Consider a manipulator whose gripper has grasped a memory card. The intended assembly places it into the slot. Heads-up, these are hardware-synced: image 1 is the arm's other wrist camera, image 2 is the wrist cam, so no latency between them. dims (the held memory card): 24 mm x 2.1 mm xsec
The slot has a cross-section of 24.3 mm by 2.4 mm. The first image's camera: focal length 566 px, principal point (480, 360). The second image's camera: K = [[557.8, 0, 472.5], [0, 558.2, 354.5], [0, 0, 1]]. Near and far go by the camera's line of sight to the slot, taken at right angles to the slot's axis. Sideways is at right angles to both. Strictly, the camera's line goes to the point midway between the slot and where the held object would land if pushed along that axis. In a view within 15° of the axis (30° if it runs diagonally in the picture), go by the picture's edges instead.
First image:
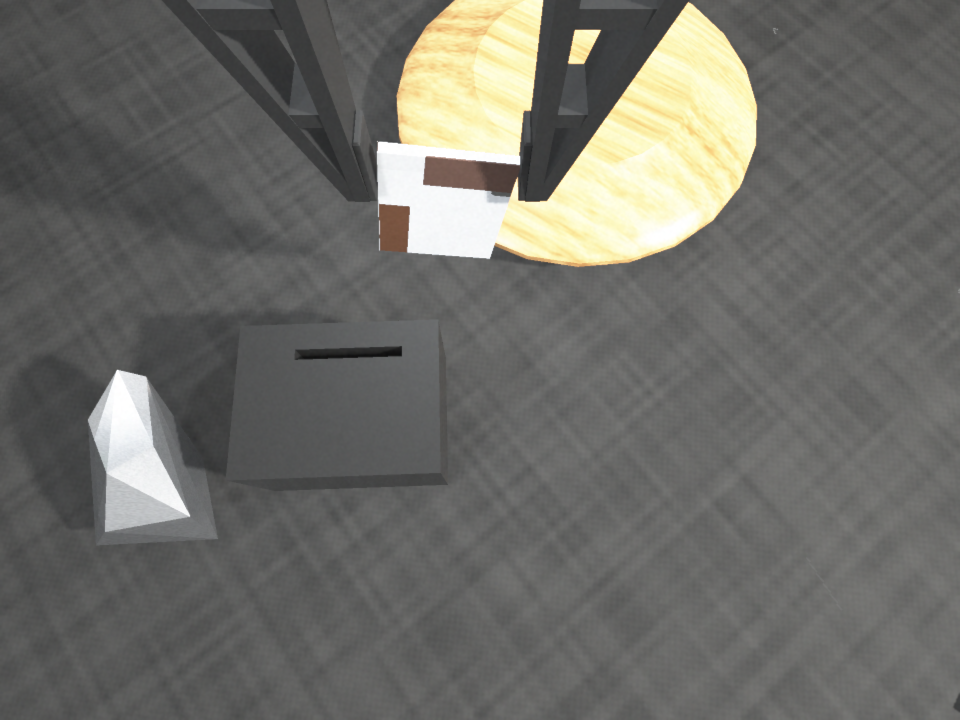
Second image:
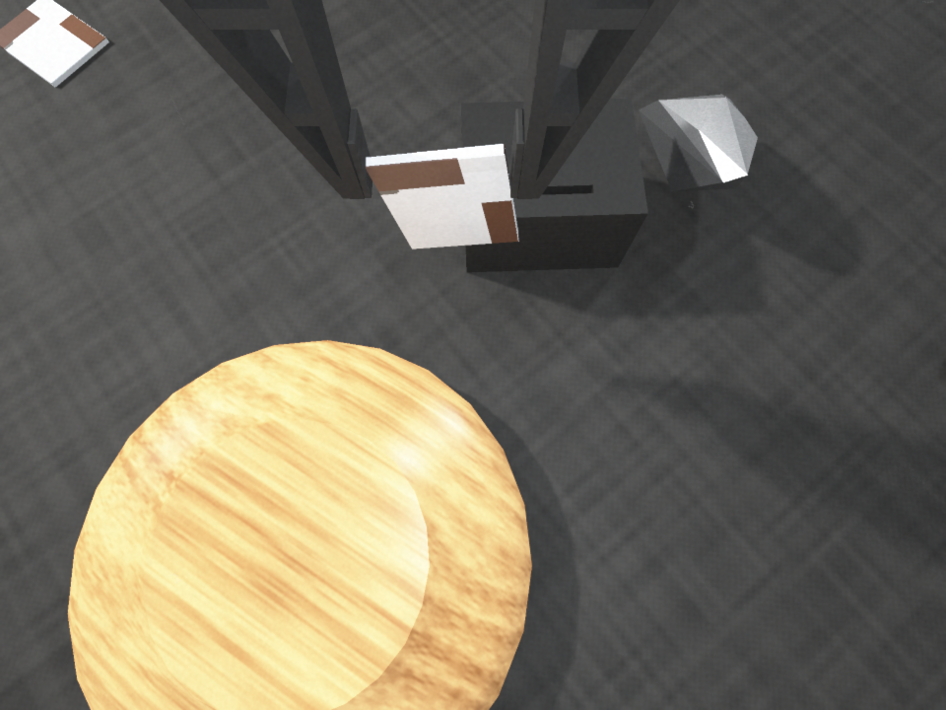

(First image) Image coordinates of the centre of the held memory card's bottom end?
(435, 250)
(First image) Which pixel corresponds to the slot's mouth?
(348, 352)
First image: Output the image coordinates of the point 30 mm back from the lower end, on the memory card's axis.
(449, 161)
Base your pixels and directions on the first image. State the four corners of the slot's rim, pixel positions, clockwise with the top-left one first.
(294, 349), (402, 346), (402, 356), (294, 359)
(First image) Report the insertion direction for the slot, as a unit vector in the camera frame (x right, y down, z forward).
[0.00, 0.29, 0.96]
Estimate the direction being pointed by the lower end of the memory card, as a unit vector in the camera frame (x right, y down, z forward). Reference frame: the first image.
[-0.15, 0.33, 0.93]
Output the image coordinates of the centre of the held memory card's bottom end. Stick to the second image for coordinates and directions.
(464, 241)
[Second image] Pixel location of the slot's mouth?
(545, 190)
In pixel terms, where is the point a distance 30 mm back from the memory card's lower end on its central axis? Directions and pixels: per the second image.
(435, 162)
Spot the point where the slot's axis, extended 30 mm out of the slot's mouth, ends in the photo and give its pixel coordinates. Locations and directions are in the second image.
(563, 104)
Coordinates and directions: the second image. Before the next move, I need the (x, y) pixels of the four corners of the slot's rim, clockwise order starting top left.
(496, 187), (593, 185), (593, 193), (497, 196)
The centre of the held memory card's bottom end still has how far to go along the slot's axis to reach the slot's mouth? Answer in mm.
10.7 mm
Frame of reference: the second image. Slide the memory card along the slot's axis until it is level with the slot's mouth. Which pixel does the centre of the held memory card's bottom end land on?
(465, 263)
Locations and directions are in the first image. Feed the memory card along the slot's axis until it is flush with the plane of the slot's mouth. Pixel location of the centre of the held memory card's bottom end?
(438, 272)
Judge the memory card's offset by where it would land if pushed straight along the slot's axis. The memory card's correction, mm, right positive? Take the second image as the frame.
17.6 mm
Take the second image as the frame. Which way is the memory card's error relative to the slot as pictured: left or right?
Left
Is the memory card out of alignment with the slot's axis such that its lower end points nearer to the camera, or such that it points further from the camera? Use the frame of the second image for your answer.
Further
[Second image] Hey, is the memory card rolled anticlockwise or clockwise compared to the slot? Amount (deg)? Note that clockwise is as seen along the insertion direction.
Clockwise, 2°
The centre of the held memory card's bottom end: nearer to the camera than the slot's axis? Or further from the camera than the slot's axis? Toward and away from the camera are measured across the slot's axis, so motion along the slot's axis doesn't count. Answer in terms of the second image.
Nearer
